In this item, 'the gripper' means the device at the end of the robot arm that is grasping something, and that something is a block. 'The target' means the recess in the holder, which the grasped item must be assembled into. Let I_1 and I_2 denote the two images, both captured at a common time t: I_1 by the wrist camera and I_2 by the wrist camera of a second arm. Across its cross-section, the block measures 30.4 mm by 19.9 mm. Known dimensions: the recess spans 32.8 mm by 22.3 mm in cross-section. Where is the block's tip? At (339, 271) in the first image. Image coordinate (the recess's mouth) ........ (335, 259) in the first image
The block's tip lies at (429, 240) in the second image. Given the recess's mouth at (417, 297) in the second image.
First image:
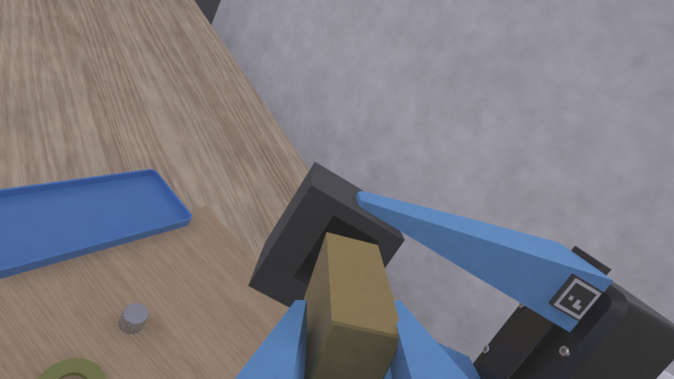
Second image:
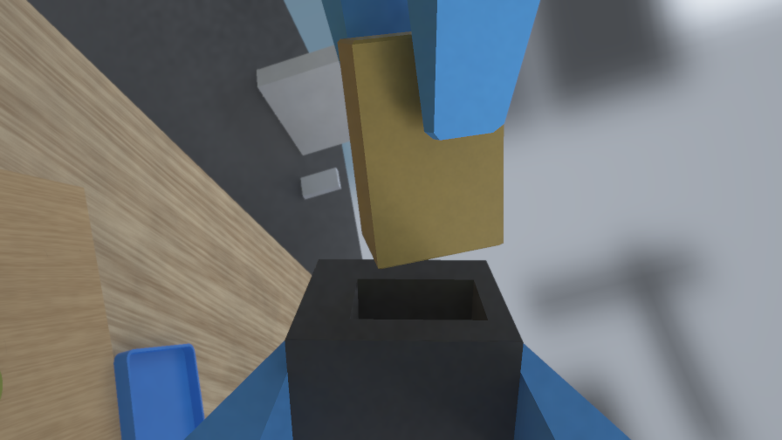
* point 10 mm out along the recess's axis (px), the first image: (336, 270)
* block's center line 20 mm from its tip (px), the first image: (343, 305)
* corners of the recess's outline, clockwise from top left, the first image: (333, 215), (379, 241), (337, 301), (293, 277)
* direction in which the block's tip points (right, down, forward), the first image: [-0.05, -0.38, 0.92]
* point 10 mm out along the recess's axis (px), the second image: (417, 262)
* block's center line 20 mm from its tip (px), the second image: (423, 163)
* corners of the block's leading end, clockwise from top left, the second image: (365, 236), (469, 217), (499, 245), (380, 269)
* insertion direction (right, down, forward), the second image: [0.00, 0.95, 0.31]
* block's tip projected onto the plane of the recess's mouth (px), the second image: (427, 297)
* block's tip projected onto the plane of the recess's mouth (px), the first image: (338, 254)
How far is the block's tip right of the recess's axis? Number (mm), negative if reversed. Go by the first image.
1.4
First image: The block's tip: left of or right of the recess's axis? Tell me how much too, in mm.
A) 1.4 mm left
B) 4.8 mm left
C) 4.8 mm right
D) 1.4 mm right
D
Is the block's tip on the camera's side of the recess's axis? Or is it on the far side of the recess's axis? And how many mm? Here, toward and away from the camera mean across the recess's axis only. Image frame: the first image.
2.4 mm to the camera's side
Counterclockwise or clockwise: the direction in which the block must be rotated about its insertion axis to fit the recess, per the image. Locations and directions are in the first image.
clockwise
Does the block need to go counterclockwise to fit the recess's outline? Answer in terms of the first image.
No
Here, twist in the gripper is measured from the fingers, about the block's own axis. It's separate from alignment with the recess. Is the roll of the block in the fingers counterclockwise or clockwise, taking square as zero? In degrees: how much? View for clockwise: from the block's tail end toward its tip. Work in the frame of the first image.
17.5° clockwise
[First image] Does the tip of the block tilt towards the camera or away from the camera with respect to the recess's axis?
towards
